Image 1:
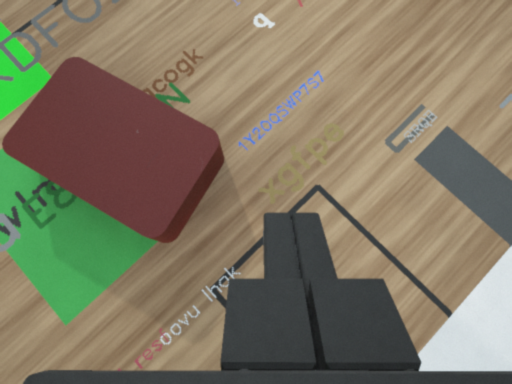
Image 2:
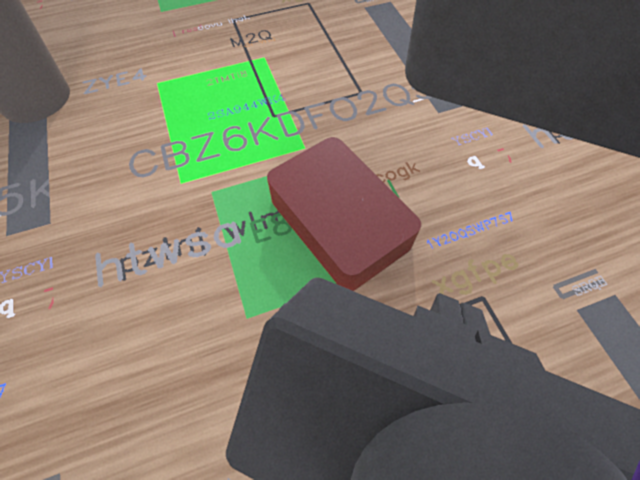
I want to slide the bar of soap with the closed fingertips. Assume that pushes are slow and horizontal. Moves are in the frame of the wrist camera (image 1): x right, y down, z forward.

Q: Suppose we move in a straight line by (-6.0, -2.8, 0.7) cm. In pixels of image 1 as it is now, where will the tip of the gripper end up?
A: (155, 165)

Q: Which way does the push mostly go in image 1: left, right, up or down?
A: left

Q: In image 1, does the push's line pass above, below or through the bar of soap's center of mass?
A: Through it

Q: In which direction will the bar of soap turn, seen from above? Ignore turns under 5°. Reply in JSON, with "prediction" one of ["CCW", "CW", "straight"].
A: {"prediction": "straight"}

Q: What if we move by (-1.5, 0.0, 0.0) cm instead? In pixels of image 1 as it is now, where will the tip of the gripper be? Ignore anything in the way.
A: (256, 228)
